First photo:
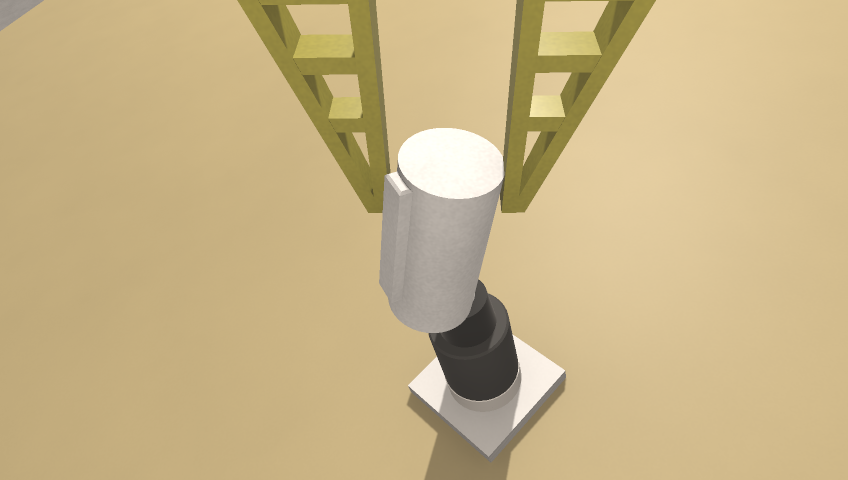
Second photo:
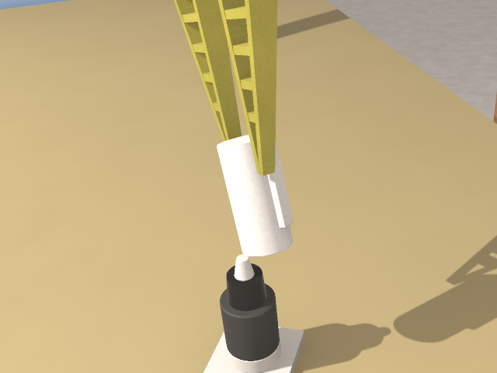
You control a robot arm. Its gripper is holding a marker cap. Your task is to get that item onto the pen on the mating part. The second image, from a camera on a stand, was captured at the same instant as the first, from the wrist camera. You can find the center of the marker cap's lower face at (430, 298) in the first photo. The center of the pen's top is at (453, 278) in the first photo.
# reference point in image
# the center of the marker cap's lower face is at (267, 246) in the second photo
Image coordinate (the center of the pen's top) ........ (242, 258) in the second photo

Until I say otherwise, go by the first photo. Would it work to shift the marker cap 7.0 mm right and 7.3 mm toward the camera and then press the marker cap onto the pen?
No. That move goes the wrong way. Tilt the marker cap's top 17° left and 5° away from the camera, pivoting on its lower end. Move the marker cap 7.0 mm right and 7.3 mm away from the camera. Then guide it straight on.
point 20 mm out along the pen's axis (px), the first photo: (437, 222)
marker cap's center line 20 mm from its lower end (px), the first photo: (439, 240)
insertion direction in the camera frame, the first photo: [0.22, 0.67, 0.71]
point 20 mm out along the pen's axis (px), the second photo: (236, 214)
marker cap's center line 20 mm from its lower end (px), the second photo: (255, 196)
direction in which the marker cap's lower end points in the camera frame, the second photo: [0.22, 0.95, 0.21]
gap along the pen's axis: 4.7 mm
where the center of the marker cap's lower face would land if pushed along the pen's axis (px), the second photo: (268, 256)
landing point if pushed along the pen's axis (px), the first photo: (434, 309)
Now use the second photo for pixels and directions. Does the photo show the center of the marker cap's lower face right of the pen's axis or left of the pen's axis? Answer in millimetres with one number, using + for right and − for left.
+10.1
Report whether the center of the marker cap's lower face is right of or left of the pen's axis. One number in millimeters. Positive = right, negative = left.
+10.1
